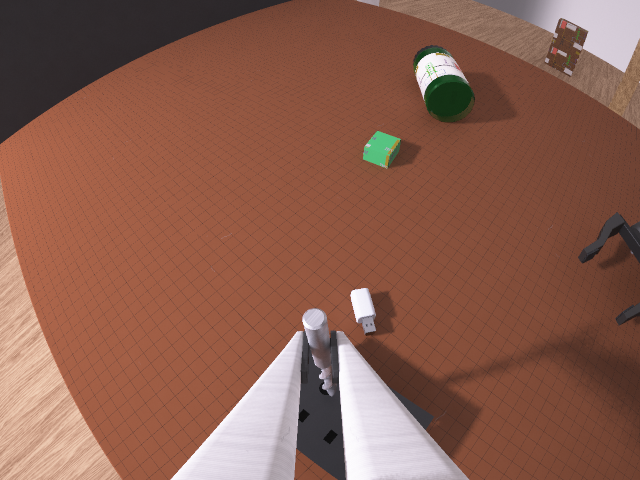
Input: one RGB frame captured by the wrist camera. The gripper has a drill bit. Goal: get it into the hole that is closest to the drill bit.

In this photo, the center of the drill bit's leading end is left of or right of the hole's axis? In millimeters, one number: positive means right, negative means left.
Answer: 2.1
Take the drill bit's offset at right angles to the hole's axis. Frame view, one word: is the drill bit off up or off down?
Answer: down
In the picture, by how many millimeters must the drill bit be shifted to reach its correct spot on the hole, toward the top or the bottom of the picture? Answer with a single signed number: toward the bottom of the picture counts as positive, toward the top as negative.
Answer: -3.3 mm
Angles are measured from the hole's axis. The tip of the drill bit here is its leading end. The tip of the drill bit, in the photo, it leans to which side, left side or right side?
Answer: right
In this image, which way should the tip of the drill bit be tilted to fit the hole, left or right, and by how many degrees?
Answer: Left, 4 degrees
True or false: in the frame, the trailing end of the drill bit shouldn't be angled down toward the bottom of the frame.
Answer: False
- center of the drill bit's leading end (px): (330, 390)
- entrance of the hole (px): (326, 388)
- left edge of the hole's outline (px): (319, 388)
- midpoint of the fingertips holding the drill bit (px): (319, 336)
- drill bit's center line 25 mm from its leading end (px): (327, 378)
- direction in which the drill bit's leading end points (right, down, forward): [0.08, 0.63, 0.77]
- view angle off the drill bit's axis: 15°
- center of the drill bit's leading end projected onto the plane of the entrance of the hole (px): (329, 393)
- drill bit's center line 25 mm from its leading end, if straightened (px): (331, 380)
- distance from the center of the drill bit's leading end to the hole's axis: 3.9 mm
